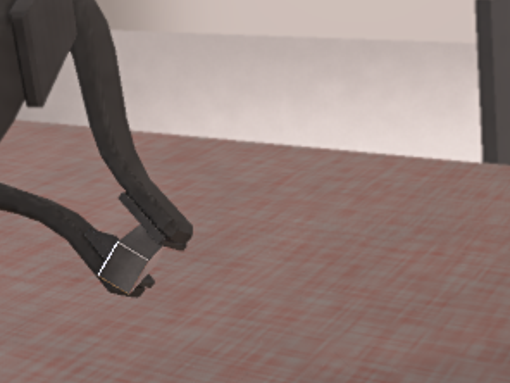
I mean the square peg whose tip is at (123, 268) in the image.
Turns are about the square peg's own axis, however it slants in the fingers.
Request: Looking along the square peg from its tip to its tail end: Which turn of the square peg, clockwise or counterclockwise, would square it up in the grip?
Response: clockwise
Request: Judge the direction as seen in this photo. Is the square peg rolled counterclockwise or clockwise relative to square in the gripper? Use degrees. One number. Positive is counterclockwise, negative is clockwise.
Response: +12
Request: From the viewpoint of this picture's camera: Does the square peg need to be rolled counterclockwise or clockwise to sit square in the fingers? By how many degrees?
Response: clockwise, 12°
